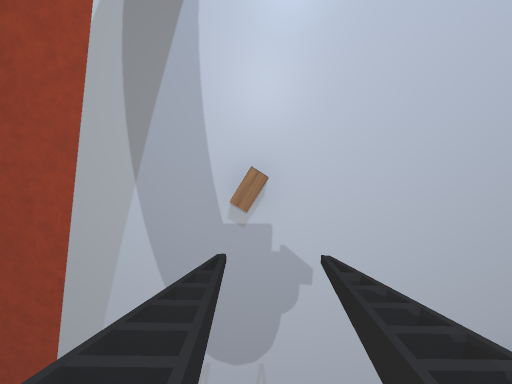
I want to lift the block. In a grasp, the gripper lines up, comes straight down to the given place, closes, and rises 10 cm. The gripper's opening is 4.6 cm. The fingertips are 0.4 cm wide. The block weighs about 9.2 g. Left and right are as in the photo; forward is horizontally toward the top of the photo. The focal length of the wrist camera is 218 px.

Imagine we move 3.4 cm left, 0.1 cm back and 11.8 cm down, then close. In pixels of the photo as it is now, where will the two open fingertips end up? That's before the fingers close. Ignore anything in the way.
(207, 204) and (252, 205)

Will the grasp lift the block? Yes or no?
No

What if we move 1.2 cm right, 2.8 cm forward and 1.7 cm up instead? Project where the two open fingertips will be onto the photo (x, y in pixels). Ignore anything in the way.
(249, 210) and (367, 212)

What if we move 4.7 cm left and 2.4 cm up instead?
(92, 287) and (214, 289)

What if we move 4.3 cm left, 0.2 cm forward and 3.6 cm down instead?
(166, 228) and (237, 229)

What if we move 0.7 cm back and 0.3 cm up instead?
(225, 274) and (321, 276)

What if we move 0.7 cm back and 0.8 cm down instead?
(228, 263) and (315, 264)

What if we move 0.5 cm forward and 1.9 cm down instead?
(230, 234) and (311, 235)

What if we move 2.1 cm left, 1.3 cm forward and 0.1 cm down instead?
(181, 231) and (277, 232)

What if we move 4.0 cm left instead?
(143, 258) and (238, 259)
